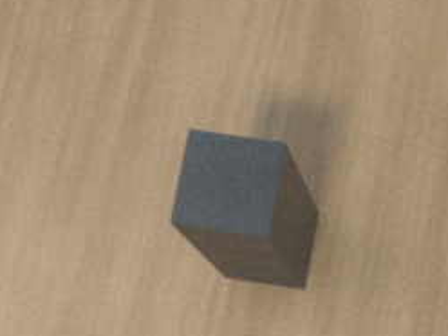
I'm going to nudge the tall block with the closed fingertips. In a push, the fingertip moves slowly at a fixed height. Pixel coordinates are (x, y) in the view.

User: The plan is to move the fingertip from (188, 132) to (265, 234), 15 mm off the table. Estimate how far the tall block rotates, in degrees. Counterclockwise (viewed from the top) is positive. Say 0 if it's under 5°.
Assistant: 0
